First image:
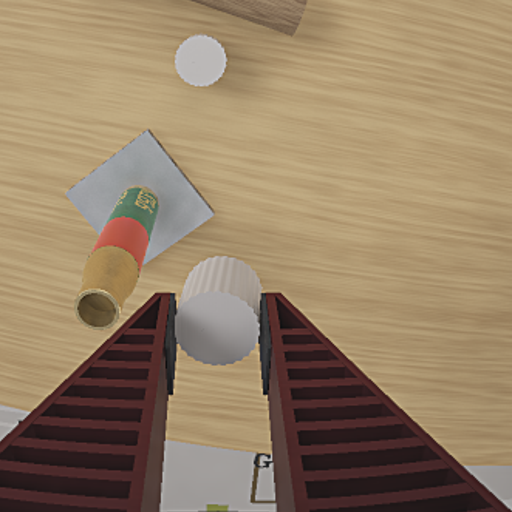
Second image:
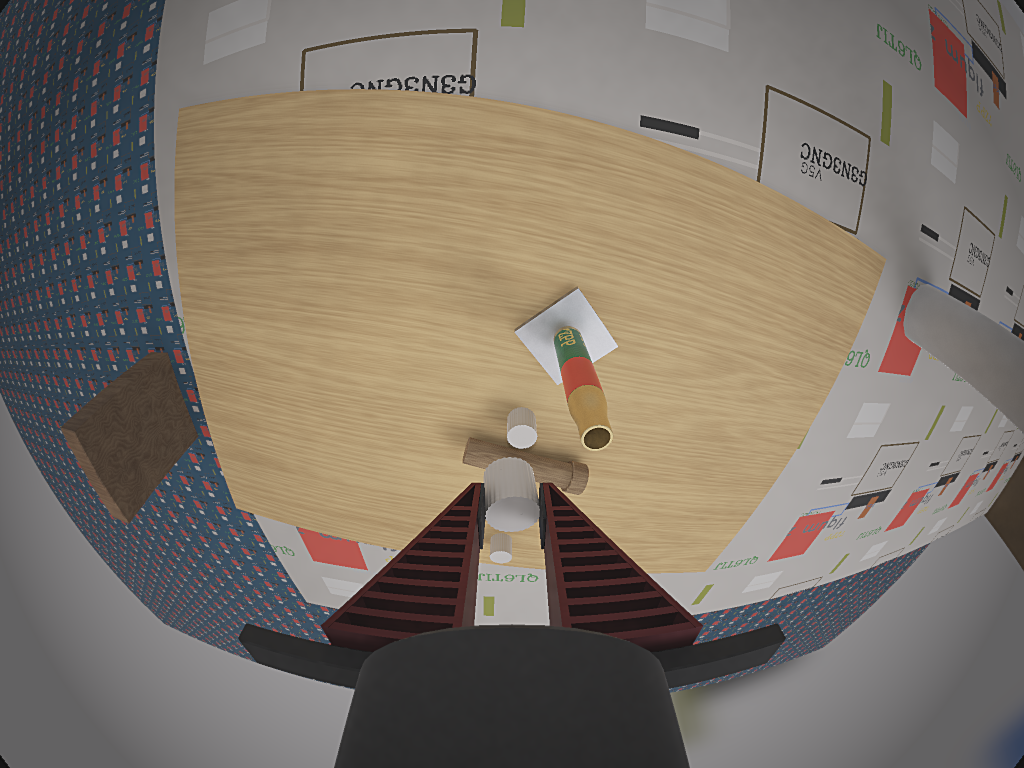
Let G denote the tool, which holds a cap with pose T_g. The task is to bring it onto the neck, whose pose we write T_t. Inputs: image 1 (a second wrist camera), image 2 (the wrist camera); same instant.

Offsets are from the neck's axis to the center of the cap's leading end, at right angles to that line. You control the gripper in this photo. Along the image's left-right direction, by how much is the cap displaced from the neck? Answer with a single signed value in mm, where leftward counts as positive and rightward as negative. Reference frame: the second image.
+35.9 mm
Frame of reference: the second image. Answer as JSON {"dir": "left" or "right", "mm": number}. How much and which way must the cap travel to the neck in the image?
{"dir": "right", "mm": 35.9}
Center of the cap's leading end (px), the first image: (223, 291)
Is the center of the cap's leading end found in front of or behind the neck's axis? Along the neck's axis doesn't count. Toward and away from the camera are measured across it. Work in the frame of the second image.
Behind
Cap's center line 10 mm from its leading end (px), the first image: (220, 309)
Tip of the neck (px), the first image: (96, 310)
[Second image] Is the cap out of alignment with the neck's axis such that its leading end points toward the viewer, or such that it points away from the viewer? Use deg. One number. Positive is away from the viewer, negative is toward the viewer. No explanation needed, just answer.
-1.1
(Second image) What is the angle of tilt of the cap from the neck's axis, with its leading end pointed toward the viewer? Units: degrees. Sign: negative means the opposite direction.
1.1
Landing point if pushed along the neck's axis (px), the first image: (223, 276)
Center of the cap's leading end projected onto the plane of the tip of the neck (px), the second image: (508, 460)
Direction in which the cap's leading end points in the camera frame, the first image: [0.09, -0.20, 0.98]
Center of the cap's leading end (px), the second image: (508, 475)
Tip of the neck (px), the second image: (597, 438)
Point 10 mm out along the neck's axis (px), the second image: (601, 455)
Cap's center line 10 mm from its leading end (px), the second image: (510, 494)
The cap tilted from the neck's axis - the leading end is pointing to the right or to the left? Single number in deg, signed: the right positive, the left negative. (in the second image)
-4.8
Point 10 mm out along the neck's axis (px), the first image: (89, 328)
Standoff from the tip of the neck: 8.8 mm
